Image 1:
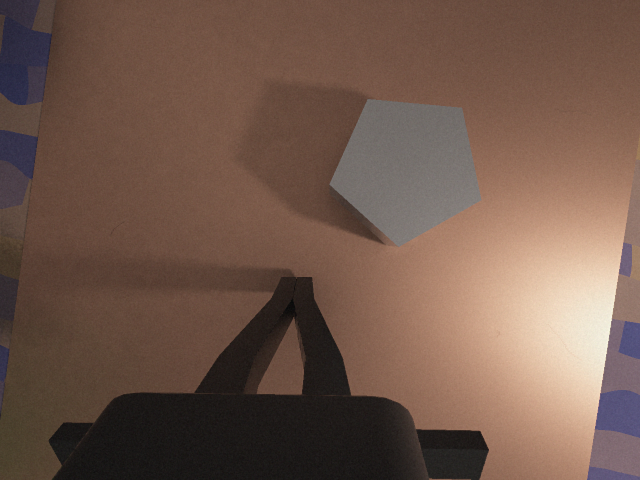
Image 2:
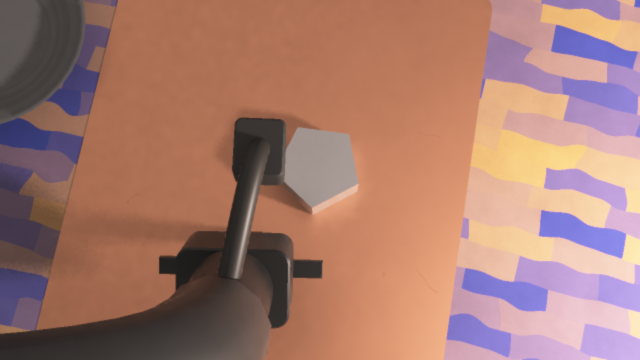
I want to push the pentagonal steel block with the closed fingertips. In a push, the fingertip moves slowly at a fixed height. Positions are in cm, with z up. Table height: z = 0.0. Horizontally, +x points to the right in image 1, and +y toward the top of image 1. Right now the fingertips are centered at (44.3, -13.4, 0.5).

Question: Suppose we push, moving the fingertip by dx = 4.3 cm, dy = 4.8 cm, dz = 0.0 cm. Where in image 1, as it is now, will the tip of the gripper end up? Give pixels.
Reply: (378, 196)

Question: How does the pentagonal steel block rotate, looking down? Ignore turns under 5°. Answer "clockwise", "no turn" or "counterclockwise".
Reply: no turn

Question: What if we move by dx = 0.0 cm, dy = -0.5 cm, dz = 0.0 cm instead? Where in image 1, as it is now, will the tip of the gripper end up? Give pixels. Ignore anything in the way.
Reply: (296, 295)

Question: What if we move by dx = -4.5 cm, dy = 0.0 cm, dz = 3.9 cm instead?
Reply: (175, 301)
